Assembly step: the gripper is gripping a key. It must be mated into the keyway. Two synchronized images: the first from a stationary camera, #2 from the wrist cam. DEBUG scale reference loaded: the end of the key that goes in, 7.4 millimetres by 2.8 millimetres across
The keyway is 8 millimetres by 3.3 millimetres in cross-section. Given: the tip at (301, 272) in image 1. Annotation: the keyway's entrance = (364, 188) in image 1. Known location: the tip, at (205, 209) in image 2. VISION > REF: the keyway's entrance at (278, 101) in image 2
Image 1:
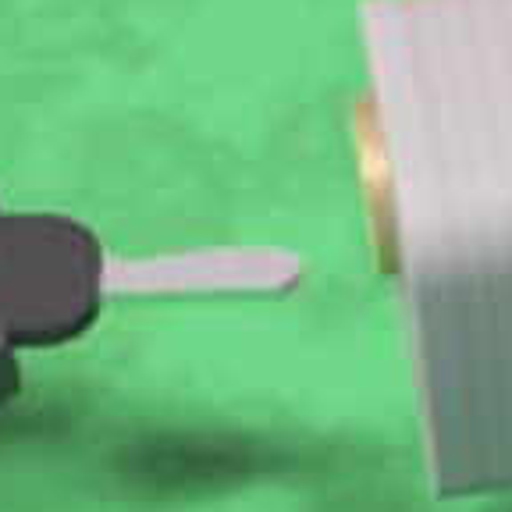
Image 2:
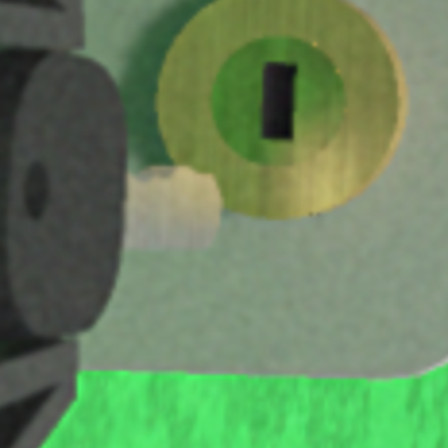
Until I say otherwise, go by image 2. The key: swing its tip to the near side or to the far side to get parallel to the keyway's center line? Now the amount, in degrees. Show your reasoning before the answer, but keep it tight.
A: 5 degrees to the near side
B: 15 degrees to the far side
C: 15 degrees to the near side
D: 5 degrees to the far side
If it were straight, the key would be seen about 22° from end-on
It's seen about 17° from end-on
Its back end leans 22 - 17 = 5° to the near side, so its tip points to the far side
Final answer: A
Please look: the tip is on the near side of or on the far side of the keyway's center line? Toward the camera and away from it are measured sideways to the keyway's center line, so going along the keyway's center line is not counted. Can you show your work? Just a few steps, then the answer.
Image 2: tip at (205, 209), keyway at (278, 101)
Image 1: tip at (301, 272), keyway at (364, 188)
Let g be the gap along the axis, d the offset away from image 2's camera, and s the offset downward in image 2
s ≈ 10.0 mm
In image 2 it looks 6.3 mm out along the axis: 0.33 g + 0.94 d - 0.09 s = 6.3
In image 1 it looks 9.8 mm out along the axis: 1.0 g + 0.02 d - 0.02 s = 9.8
Solving: g = 9.9 mm, d = 4.2 mm
Final answer: far side
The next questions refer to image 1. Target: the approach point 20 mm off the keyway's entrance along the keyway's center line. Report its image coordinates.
(211, 211)
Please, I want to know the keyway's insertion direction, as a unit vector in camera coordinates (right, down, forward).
[0.97, -0.16, 0.16]
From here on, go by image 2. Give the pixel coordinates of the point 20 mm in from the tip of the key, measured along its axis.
(126, 202)
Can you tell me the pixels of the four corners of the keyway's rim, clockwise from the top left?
(264, 61), (297, 63), (293, 141), (259, 139)
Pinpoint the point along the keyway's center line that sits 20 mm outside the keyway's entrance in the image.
(196, 101)
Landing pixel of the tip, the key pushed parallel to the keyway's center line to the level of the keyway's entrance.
(245, 202)
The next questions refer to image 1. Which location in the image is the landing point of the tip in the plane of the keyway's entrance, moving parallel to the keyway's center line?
(377, 260)
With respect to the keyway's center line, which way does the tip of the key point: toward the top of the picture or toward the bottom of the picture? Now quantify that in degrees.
down, 7 degrees
